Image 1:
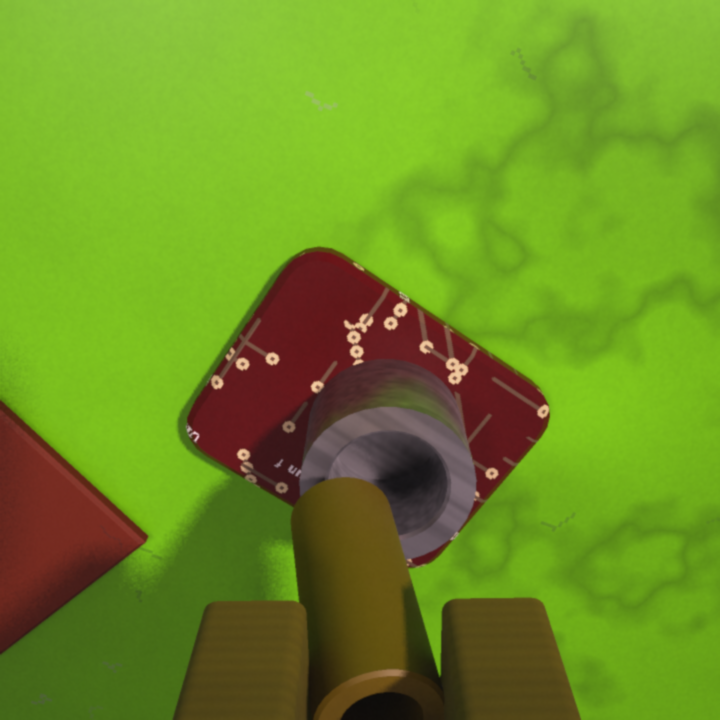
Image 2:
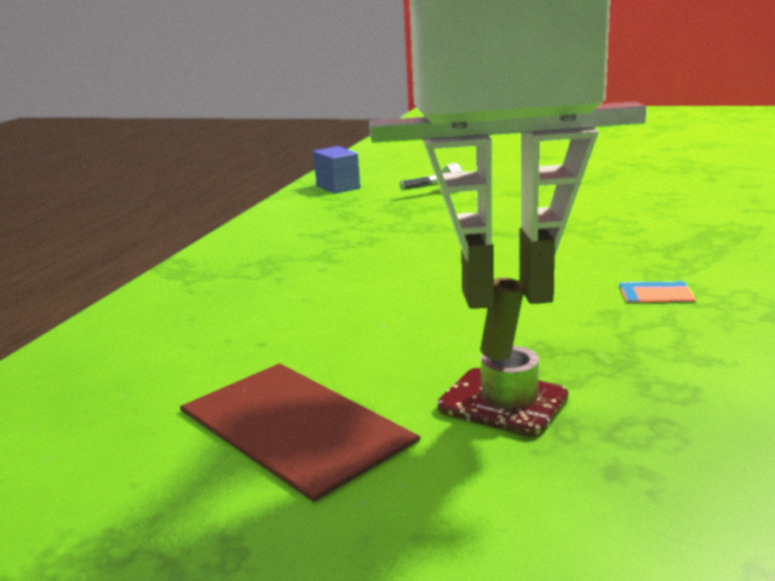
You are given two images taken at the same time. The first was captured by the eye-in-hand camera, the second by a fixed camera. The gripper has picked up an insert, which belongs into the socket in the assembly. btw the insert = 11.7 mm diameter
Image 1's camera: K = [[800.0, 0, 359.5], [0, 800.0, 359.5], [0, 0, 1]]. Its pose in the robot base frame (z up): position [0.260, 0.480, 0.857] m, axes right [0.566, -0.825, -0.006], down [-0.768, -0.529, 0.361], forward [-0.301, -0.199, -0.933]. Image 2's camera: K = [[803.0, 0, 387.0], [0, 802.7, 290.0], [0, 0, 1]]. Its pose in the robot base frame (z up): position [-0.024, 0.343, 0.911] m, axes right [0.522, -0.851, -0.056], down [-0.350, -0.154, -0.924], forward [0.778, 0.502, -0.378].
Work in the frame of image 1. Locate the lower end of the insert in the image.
(341, 518)

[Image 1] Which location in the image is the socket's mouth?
(387, 487)

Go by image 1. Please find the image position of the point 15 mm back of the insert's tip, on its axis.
(359, 613)

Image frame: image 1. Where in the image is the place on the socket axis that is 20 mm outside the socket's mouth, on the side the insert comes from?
(393, 593)

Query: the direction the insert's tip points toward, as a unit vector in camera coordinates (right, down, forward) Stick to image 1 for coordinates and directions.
[-0.14, -0.45, 0.88]

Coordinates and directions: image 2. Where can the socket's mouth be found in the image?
(509, 358)

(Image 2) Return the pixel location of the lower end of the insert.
(495, 351)

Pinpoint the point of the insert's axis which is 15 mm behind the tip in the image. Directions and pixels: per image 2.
(502, 315)

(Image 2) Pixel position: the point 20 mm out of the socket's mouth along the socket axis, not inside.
(509, 308)

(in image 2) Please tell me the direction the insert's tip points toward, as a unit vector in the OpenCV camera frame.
[-0.10, 0.88, 0.46]

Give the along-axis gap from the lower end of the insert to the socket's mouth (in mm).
4.1

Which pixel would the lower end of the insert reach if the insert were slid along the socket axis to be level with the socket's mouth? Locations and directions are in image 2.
(495, 361)

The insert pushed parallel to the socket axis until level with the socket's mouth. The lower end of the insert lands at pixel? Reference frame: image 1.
(342, 500)

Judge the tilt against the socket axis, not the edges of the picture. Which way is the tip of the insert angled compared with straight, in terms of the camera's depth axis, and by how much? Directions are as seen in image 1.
Toward the camera, 6°

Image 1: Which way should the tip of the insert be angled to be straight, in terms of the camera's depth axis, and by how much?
Away from the camera, 6°

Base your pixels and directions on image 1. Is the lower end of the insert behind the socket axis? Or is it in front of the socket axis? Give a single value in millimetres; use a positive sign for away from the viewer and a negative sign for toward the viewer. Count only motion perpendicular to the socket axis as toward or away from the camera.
+1.8

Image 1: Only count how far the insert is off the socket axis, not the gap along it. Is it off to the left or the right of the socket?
left

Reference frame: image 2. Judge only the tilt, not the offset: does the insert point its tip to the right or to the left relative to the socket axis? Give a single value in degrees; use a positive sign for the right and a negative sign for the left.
-10

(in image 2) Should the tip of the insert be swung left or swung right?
It should be swung right.
